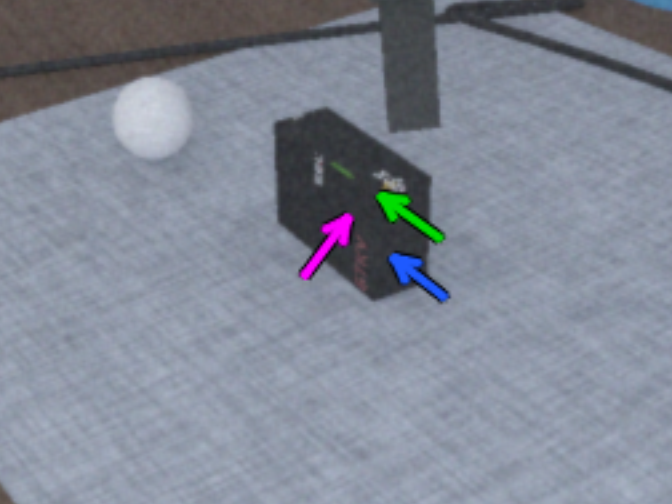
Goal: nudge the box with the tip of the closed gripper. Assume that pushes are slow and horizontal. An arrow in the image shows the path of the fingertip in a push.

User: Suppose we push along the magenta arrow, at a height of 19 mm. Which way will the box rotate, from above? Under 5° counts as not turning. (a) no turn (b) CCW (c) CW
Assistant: b
